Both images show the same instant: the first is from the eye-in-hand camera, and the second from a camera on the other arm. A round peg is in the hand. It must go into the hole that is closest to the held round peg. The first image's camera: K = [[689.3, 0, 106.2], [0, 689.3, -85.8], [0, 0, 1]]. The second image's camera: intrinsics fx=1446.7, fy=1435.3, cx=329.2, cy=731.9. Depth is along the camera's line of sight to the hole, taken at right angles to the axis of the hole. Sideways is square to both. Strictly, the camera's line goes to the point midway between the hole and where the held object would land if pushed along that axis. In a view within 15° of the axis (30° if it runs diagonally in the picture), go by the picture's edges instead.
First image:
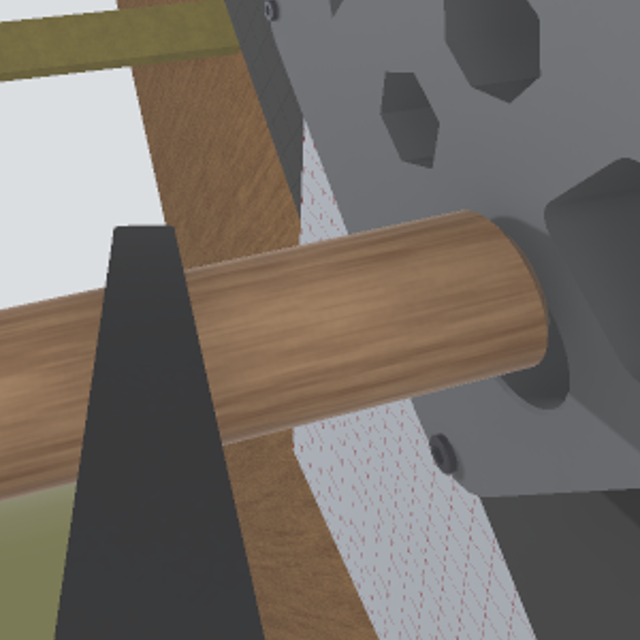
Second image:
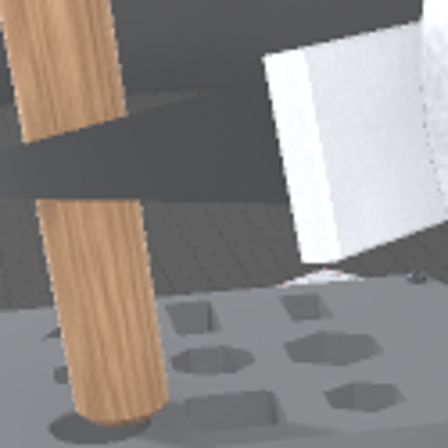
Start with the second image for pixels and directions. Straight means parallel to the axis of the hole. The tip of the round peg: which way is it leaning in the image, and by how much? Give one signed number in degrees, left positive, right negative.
-3°
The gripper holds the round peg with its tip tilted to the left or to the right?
The tip is tilted to the right.
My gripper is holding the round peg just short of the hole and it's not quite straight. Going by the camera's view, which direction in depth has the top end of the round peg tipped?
Toward the camera
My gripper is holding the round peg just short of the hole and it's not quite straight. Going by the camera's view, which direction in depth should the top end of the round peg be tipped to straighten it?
Away from the camera
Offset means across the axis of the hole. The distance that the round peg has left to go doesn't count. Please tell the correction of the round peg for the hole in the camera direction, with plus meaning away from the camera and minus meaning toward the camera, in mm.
-4.5 mm
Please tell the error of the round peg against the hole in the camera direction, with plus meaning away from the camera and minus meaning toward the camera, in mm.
+4.5 mm
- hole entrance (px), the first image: (507, 325)
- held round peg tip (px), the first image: (506, 281)
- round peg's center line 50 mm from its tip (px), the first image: (134, 368)
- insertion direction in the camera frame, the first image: [0.98, -0.08, 0.17]
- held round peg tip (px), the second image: (124, 410)
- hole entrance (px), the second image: (100, 424)
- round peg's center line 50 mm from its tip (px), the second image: (78, 147)
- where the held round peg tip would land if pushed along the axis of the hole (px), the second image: (124, 413)
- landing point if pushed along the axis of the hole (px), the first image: (510, 281)
